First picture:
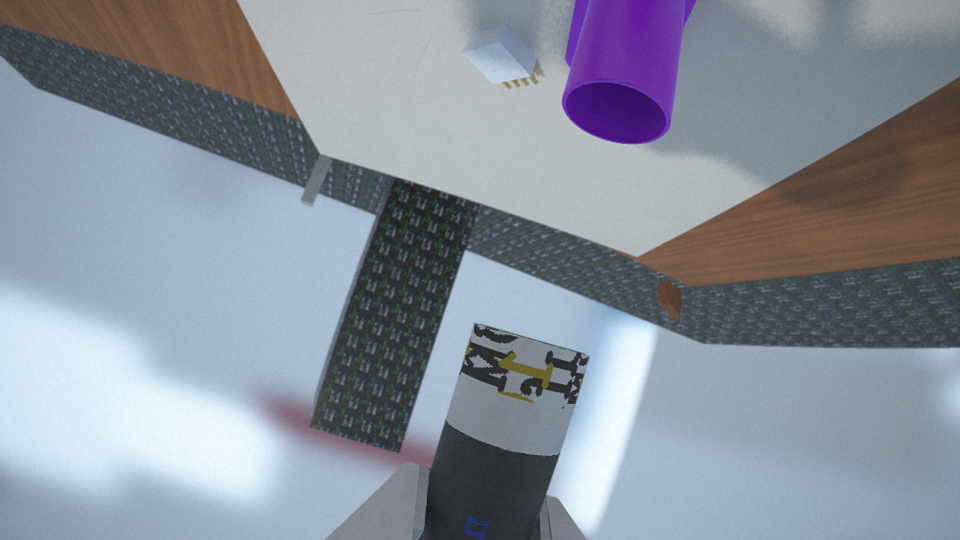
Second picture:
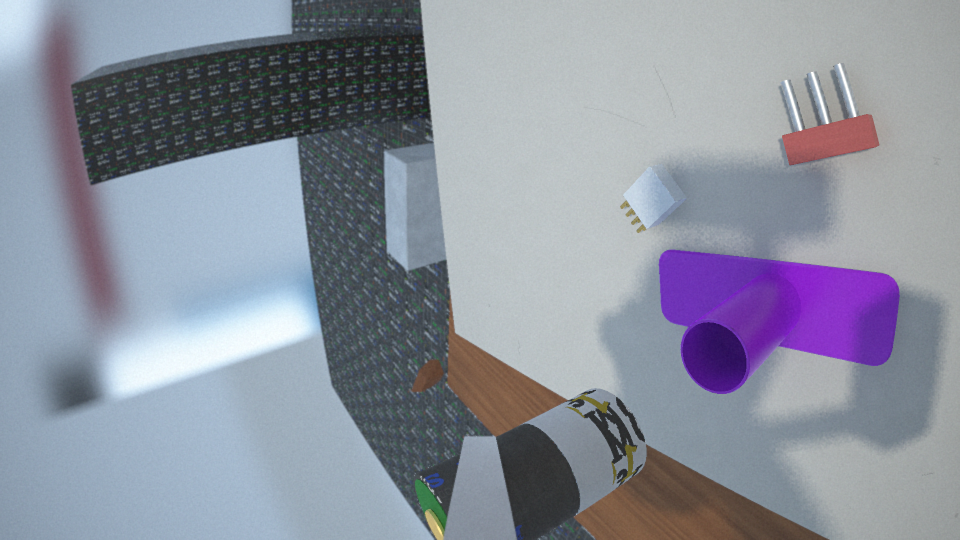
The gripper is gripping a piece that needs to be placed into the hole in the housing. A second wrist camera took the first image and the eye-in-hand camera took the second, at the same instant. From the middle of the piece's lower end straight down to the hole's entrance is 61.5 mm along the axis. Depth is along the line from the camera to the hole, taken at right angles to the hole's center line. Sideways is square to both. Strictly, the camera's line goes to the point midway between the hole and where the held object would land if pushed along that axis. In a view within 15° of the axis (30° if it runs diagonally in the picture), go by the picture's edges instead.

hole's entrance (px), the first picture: (615, 114)
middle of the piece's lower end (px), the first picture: (532, 338)
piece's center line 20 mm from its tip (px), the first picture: (505, 426)
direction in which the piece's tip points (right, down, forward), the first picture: [0.28, -0.95, 0.11]
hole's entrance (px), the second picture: (713, 357)
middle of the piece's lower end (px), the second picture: (610, 432)
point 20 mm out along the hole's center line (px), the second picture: (684, 381)
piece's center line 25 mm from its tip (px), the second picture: (533, 478)
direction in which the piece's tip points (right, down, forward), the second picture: [0.85, -0.27, 0.45]
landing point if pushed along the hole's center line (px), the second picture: (722, 345)
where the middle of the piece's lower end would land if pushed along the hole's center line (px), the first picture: (596, 101)
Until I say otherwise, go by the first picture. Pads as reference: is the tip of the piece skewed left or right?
left
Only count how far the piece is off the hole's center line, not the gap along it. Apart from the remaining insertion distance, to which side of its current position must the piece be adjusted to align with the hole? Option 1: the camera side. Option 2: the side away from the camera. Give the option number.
2
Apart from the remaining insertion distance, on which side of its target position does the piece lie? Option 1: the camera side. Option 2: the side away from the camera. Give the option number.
1
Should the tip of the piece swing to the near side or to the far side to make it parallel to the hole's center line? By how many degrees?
5 deg to the far side
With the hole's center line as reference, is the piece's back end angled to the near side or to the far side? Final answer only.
far side
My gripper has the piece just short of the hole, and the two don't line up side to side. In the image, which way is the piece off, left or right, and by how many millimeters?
Left, 5.5 mm
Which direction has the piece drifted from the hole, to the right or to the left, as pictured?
It has drifted to the left.
